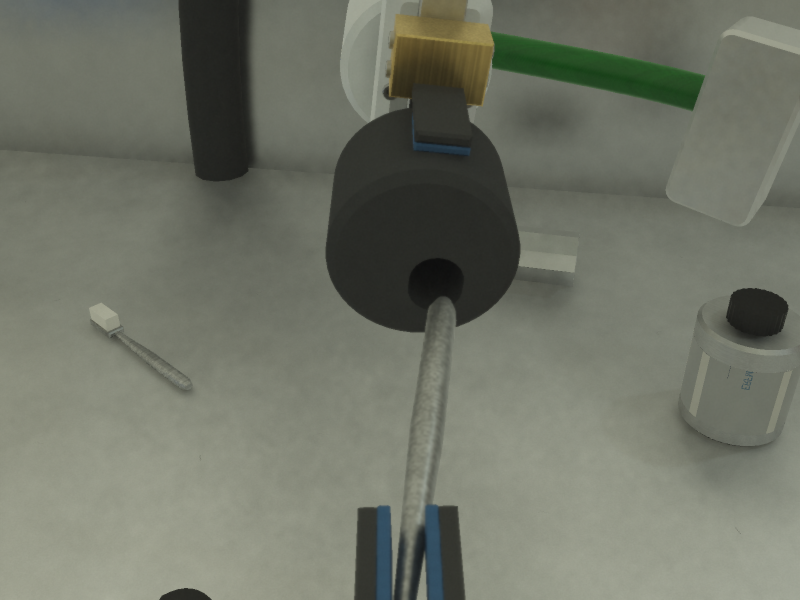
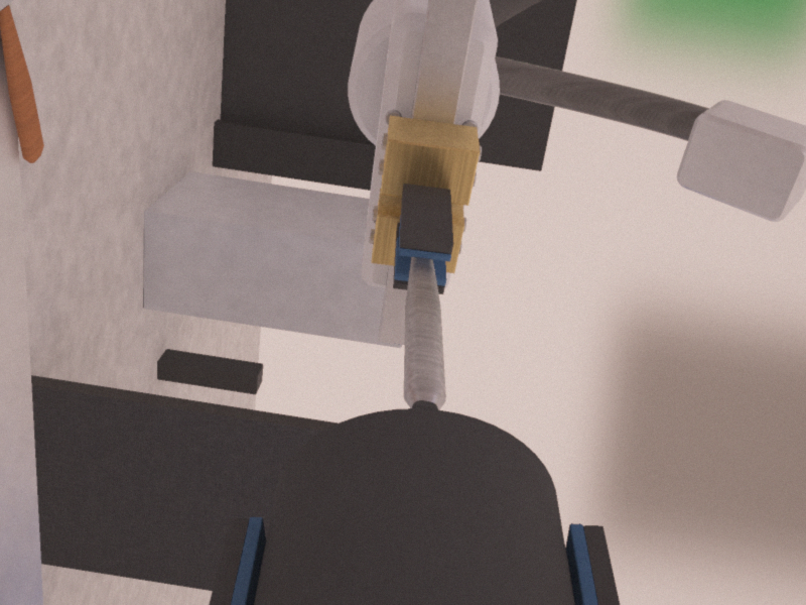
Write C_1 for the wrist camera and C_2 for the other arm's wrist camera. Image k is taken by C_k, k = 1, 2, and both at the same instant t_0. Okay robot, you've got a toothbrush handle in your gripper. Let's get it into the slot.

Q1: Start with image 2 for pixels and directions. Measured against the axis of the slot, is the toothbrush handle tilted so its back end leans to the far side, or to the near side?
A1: far side
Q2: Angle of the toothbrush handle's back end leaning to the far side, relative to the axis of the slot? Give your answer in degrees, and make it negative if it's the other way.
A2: 7
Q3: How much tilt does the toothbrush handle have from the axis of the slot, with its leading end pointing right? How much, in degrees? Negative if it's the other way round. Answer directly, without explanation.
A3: 0
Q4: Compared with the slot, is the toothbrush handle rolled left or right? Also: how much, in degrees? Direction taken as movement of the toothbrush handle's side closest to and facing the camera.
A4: right, 13°
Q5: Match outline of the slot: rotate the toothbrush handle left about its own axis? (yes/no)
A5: yes
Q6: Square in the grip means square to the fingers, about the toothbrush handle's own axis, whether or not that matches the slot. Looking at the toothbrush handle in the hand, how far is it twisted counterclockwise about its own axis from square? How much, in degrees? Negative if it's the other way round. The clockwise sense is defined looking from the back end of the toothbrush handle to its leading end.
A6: 5
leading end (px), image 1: (443,305)
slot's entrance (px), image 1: (435,284)
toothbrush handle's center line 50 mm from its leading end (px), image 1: (421,473)
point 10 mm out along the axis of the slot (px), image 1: (437,308)
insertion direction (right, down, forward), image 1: [-0.01, -0.59, 0.81]
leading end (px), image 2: (425,408)
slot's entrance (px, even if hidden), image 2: (378,484)
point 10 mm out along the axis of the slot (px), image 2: (380,442)
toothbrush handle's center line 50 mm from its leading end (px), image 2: (422,287)
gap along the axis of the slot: 19.2 mm
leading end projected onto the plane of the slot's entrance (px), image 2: (424,486)
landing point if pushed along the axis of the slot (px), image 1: (439,258)
